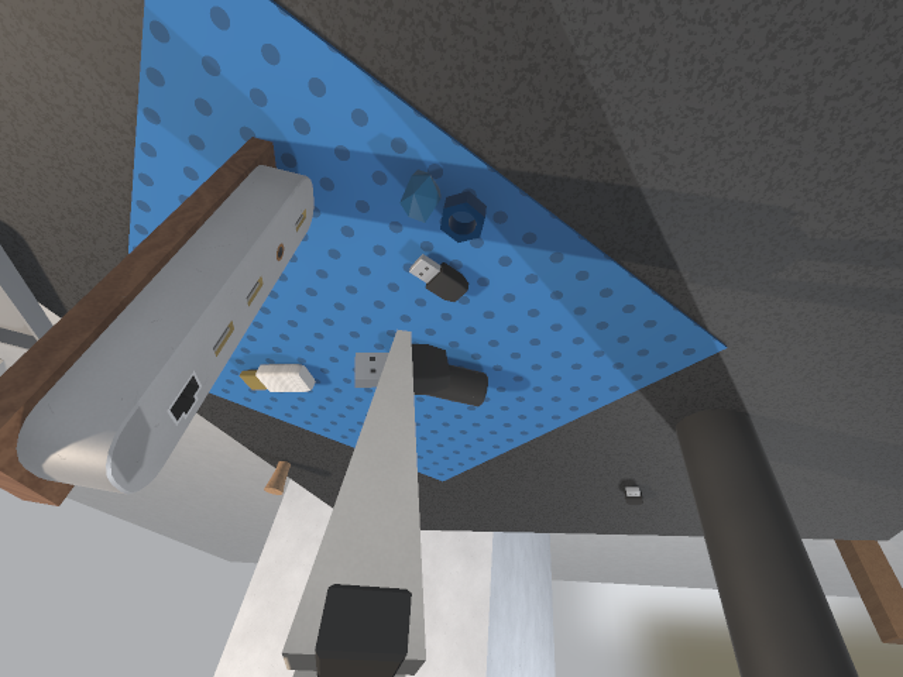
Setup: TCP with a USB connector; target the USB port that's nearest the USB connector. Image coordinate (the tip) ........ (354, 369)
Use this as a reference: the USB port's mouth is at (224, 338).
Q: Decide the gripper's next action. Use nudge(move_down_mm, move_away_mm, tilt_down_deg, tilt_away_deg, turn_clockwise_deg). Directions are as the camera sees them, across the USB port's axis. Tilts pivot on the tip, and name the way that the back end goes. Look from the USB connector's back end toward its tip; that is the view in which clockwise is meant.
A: nudge(-1.1, 1.8, 13, -7, -8)
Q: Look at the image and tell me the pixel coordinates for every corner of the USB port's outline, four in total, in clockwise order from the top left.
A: (231, 319), (234, 329), (216, 357), (212, 348)
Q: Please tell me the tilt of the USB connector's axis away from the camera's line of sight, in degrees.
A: 89
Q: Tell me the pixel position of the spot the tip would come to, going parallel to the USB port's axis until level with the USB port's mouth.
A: (220, 341)
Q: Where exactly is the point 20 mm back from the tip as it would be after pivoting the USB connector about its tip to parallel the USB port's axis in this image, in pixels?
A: (414, 382)
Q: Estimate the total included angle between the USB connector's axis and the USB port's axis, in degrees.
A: 15
